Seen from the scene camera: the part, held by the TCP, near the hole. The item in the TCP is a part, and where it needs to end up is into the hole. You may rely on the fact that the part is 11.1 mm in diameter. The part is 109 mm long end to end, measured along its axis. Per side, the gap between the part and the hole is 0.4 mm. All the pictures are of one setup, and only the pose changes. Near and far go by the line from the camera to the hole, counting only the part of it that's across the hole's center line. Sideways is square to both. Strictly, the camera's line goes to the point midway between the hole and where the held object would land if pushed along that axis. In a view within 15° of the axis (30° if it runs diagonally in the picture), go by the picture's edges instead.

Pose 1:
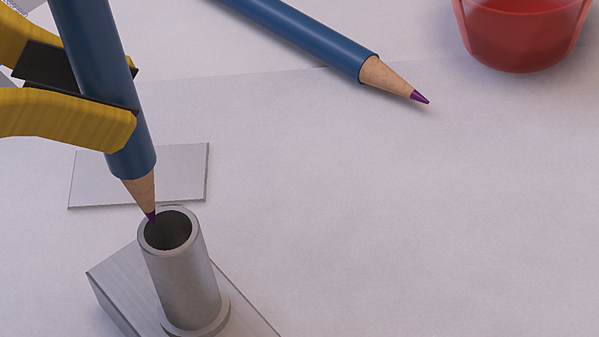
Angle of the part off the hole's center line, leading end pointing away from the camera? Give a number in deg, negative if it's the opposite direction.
0
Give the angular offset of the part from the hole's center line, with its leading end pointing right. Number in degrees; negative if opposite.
0
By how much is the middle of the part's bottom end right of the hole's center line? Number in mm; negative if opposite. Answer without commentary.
-2.7
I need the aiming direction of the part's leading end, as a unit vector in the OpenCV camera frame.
[0.07, 0.60, 0.80]

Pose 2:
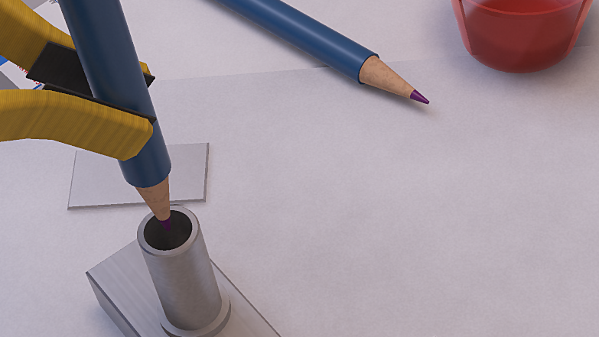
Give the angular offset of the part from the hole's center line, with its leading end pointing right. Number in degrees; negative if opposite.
0
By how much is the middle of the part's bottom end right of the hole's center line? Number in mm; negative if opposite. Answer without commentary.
0.1
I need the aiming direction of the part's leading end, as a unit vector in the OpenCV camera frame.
[0.08, 0.60, 0.80]

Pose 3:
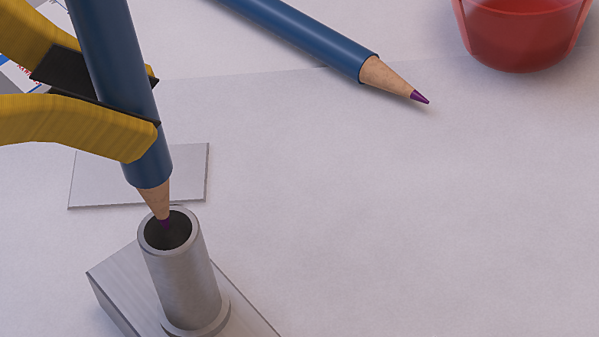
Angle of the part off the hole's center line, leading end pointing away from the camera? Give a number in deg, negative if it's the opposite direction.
2
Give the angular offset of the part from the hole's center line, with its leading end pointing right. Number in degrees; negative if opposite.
-1
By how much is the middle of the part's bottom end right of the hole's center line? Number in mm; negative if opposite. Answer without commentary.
-0.1
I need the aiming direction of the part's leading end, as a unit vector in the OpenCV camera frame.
[0.05, 0.58, 0.81]

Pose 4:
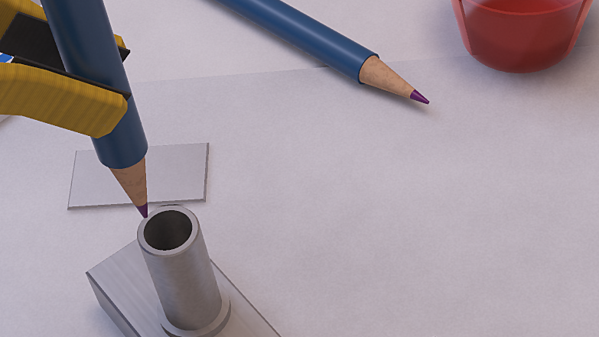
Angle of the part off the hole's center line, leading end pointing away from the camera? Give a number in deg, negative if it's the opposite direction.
-1
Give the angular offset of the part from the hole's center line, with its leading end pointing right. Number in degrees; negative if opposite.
0
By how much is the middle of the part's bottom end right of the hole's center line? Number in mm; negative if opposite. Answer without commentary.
-3.9
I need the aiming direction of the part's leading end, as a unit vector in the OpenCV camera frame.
[0.07, 0.62, 0.78]

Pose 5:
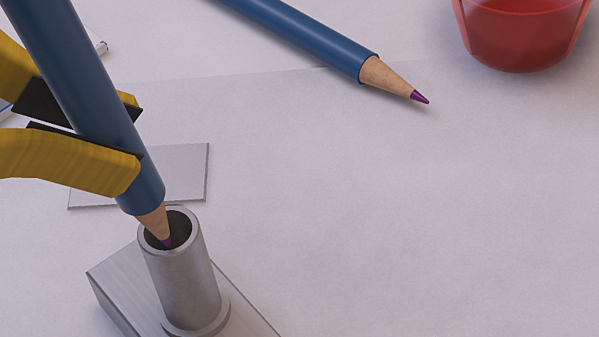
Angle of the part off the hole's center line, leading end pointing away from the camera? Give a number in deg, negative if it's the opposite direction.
4
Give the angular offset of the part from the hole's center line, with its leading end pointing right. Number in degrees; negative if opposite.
5
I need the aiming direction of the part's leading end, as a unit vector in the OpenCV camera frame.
[0.14, 0.52, 0.84]

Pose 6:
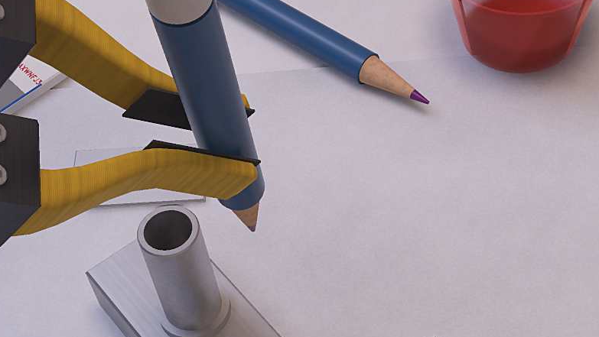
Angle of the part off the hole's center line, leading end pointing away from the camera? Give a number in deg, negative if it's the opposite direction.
12
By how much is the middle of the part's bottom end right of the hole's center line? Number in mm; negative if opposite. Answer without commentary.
19.5
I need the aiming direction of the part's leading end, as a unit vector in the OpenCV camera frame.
[0.05, 0.42, 0.91]

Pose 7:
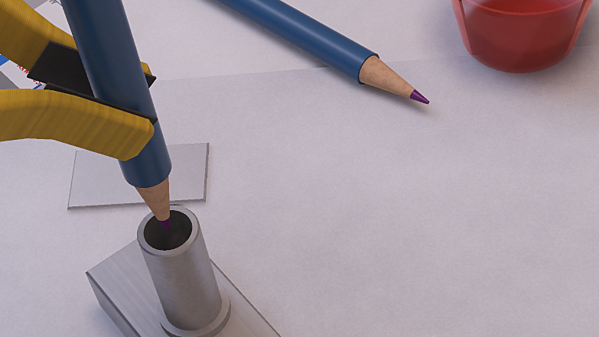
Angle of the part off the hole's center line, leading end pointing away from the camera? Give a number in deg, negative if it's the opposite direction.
0
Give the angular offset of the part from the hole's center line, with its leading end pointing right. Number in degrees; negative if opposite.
0
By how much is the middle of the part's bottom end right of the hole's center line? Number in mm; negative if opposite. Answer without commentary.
0.0
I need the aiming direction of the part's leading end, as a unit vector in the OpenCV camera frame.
[0.07, 0.60, 0.80]

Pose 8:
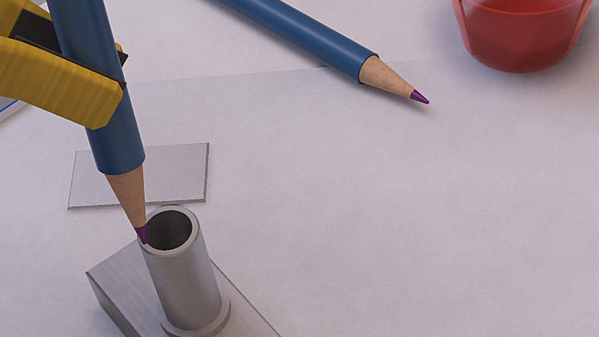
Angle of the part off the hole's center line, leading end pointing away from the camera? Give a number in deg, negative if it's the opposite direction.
-16
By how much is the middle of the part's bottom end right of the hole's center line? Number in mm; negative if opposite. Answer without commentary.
-6.2
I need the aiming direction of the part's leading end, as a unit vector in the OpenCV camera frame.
[0.12, 0.79, 0.60]
